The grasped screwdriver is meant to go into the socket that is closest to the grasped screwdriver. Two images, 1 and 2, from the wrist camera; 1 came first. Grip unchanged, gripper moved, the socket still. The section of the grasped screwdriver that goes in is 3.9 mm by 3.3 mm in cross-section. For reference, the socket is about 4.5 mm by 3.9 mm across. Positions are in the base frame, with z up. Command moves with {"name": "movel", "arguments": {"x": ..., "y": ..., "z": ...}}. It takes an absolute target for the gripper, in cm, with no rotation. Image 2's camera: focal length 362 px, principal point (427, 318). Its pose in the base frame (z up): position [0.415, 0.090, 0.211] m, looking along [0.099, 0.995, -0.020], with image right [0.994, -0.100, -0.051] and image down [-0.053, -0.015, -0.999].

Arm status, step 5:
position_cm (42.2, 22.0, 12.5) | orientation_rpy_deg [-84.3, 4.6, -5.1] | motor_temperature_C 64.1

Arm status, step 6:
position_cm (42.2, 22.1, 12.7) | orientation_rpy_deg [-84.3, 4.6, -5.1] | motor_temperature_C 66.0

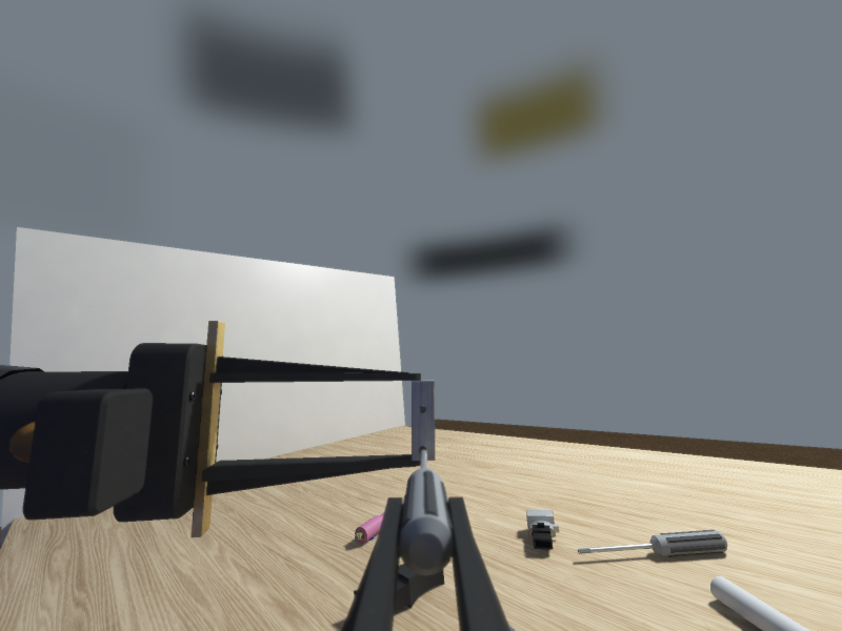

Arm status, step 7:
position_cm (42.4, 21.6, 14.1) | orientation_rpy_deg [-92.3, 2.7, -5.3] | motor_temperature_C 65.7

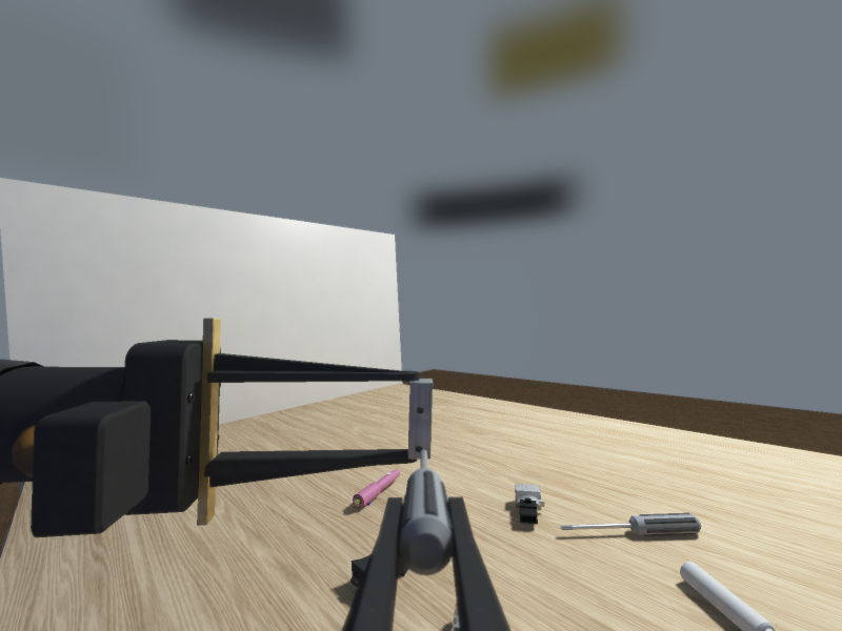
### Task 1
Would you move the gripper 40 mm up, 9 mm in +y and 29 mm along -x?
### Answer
{"name": "movel", "arguments": {"x": 39.5, "y": 22.5, "z": 18.1}}
